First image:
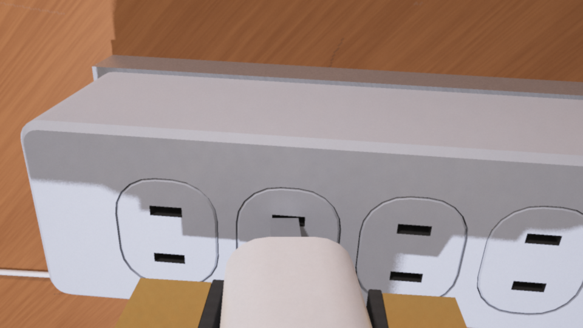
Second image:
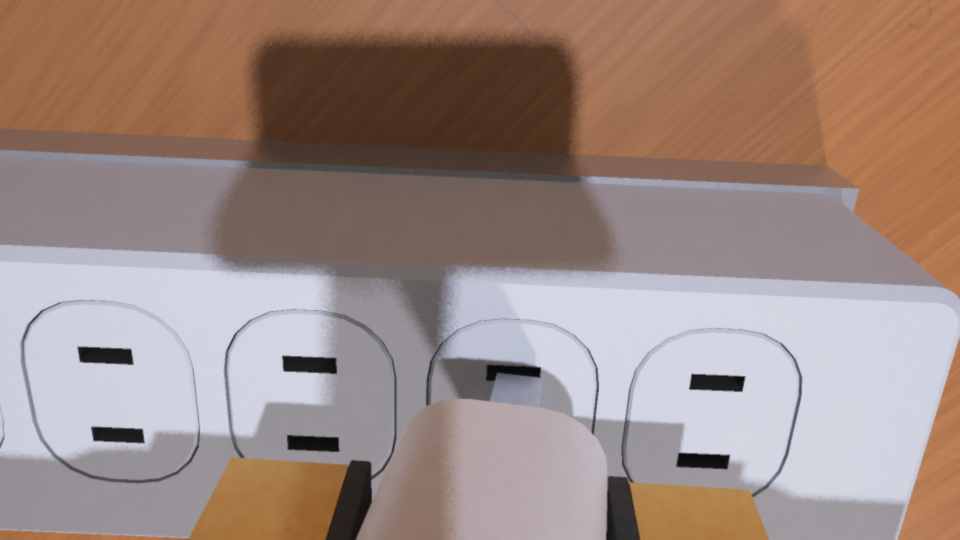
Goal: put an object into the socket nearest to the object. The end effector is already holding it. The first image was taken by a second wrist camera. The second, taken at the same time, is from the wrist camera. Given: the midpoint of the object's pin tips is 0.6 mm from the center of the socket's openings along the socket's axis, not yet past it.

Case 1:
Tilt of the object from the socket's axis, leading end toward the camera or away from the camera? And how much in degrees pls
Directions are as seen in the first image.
1 deg away

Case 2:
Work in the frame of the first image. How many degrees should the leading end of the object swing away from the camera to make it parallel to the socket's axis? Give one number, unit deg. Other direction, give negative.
-1

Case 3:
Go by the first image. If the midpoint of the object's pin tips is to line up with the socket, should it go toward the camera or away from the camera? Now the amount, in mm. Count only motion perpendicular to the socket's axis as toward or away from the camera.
0.3 mm away

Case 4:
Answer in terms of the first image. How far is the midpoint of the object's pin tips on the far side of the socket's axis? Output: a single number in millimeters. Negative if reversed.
-0.3

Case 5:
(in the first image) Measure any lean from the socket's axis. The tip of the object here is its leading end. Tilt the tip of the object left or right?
Right

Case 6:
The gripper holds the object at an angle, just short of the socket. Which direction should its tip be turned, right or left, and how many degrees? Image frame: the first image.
Right, 8 degrees

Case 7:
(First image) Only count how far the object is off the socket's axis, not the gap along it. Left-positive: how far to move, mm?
-1.0 mm
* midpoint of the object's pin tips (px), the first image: [282, 244]
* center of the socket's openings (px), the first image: [287, 244]
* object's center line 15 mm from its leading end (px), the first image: [286, 287]
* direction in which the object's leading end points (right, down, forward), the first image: [-0.07, -0.42, 0.90]
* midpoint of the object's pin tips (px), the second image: [517, 419]
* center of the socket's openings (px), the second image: [510, 413]
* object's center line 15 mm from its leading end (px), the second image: [503, 488]
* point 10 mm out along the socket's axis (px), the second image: [512, 457]
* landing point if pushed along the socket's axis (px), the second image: [517, 416]
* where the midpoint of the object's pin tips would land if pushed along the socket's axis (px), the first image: [283, 242]

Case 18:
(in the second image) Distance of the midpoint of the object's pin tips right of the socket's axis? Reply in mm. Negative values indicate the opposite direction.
0.9

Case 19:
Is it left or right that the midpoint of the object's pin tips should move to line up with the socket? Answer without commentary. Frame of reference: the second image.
left
